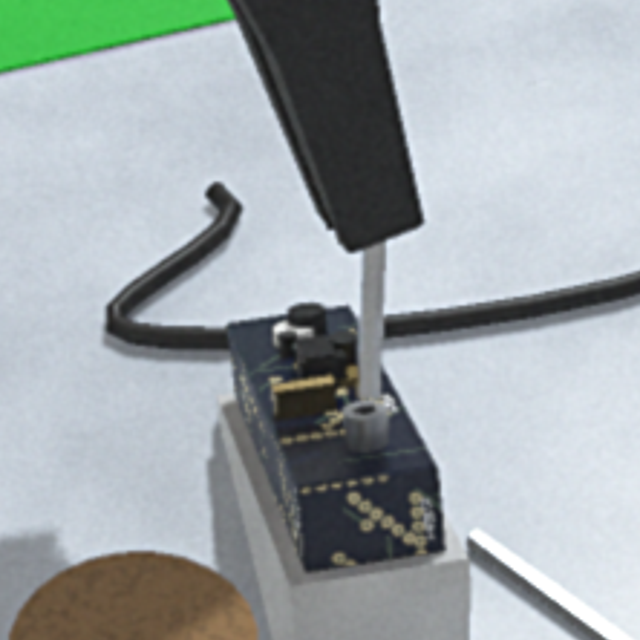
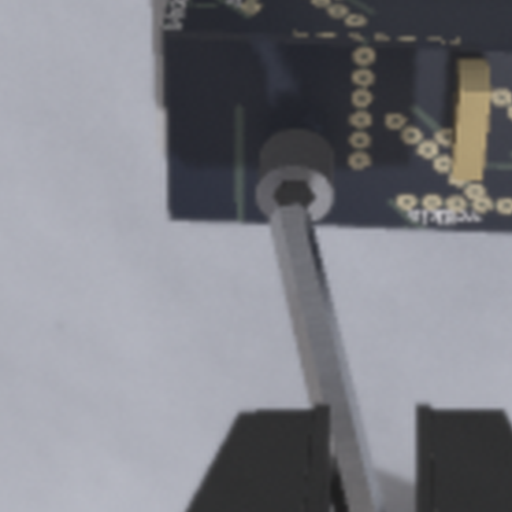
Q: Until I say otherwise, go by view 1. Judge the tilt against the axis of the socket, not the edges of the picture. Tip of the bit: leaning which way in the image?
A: Left
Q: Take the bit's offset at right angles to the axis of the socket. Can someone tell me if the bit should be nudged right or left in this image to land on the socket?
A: It should be nudged left.
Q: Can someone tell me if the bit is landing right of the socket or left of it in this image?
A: It's landing right of it.
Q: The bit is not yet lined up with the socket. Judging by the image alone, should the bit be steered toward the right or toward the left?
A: Toward the left
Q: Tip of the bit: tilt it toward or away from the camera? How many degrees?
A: Away, 15°
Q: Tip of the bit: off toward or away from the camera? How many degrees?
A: Toward, 15°
